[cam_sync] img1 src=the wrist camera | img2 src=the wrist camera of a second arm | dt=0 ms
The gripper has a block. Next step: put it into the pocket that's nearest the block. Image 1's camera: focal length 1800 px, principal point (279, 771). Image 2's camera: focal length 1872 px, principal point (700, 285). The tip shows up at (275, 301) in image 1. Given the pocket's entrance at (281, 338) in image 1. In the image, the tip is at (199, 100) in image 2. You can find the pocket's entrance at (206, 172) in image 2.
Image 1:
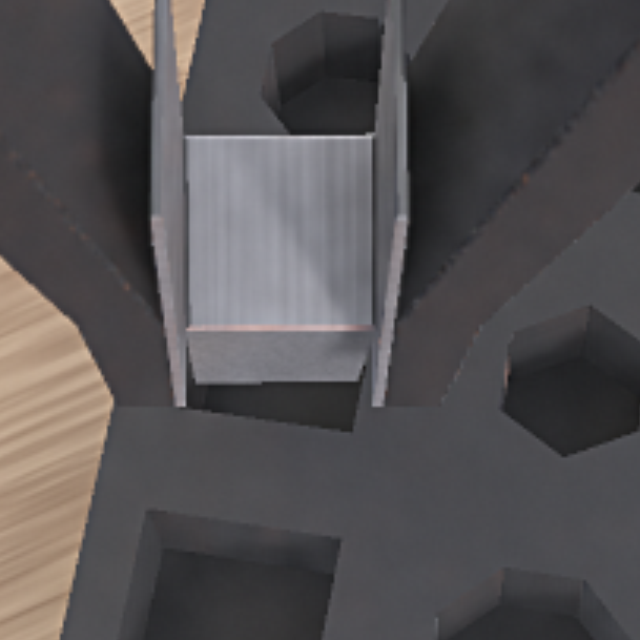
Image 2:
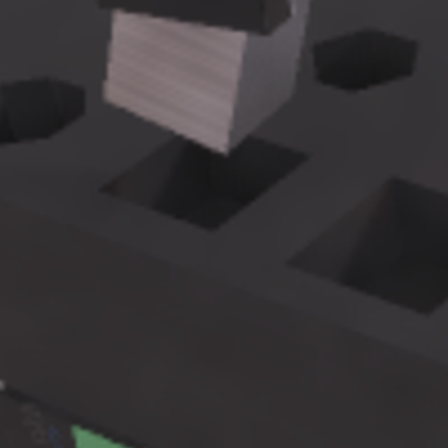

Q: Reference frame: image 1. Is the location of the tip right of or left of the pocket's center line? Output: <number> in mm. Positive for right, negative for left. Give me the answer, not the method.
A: 0
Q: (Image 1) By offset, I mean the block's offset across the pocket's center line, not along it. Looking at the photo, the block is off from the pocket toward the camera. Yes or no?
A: Yes
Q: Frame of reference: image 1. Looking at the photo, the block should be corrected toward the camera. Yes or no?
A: No
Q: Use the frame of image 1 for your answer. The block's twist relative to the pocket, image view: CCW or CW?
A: CCW
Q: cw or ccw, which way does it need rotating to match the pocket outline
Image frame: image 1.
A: cw
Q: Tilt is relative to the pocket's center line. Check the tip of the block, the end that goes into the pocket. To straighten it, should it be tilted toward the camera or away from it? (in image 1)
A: Toward the camera
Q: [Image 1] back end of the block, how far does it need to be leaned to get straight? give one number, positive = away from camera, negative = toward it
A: +17.3°
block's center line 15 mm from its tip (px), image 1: (277, 269)
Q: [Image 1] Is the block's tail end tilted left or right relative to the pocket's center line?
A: right
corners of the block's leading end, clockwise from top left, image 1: (197, 223), (351, 222), (352, 377), (199, 379)
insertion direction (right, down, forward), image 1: [0.08, 0.22, 0.97]
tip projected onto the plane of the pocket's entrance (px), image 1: (284, 348)
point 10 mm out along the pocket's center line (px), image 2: (191, 104)
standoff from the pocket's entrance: 11 mm
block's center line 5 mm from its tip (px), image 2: (205, 66)
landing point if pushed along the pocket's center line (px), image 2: (215, 173)
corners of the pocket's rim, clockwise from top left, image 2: (97, 190), (199, 118), (312, 155), (213, 232)
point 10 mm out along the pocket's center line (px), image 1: (273, 293)
